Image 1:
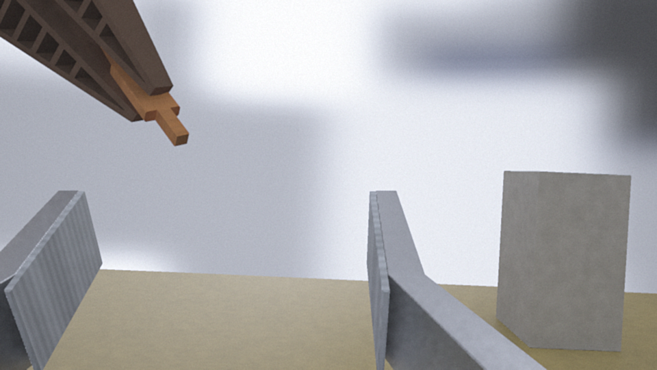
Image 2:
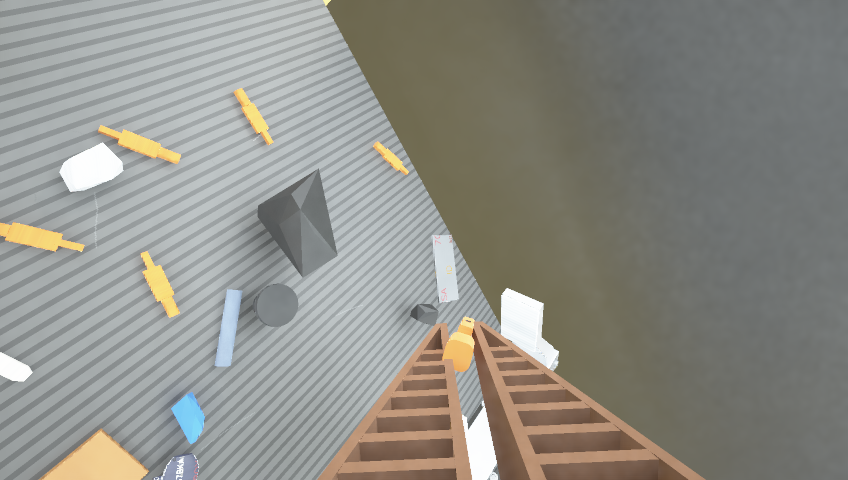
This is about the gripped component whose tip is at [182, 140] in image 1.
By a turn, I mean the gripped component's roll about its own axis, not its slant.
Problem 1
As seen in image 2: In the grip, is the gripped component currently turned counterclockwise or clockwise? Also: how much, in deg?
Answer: 19° clockwise
